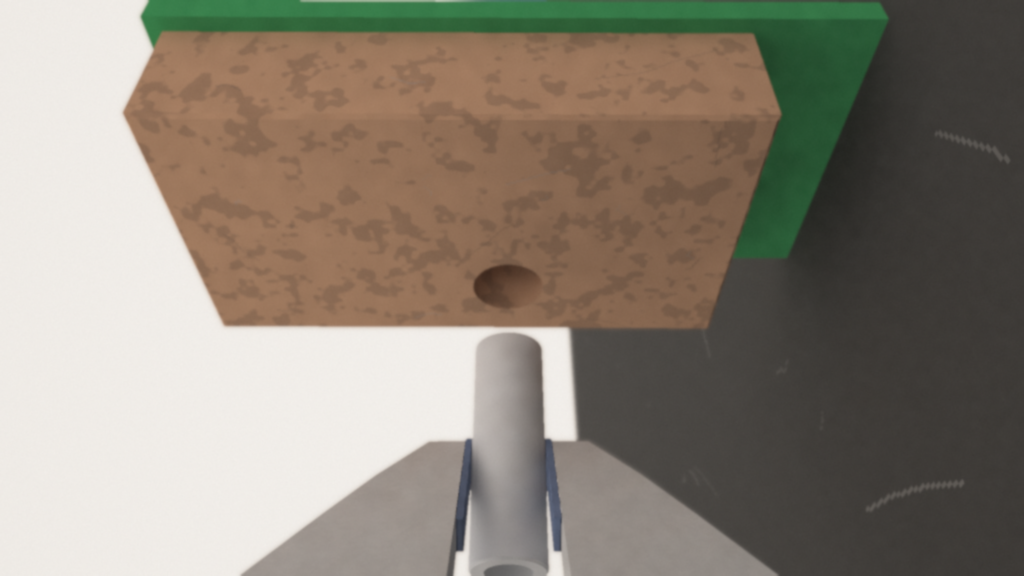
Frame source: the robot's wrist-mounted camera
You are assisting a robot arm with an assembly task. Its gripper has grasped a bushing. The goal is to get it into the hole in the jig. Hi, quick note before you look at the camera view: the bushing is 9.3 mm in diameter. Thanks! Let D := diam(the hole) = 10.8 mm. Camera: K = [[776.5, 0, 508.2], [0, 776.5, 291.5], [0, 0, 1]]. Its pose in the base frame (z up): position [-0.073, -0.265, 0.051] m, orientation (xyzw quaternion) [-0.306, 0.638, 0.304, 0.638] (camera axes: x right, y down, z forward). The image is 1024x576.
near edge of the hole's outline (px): (508, 264)
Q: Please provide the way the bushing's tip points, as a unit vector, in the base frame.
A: [1.00, 0.00, 0.00]
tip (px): (508, 351)
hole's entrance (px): (508, 287)
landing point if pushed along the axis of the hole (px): (508, 268)
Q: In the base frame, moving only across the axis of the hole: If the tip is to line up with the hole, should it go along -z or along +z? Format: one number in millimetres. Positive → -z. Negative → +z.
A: -0.1
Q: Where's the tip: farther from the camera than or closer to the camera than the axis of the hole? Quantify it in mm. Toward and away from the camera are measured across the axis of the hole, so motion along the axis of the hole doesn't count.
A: closer, 4.5 mm
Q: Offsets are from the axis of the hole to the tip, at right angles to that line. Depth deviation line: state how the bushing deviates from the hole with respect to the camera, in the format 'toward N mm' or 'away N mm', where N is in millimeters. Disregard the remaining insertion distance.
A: toward 4.5 mm
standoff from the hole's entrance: 15.1 mm
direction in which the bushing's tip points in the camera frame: [0.00, -0.78, 0.63]
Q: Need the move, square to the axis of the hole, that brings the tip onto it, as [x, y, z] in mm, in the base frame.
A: [0.0, 4.5, 0.1]
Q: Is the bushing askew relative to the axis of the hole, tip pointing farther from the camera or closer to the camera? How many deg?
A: 0°
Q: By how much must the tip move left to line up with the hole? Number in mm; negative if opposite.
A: 0.1
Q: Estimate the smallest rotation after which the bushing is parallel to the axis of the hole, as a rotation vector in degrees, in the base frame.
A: [0, 0, 0]
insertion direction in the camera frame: [0.00, -0.78, 0.63]
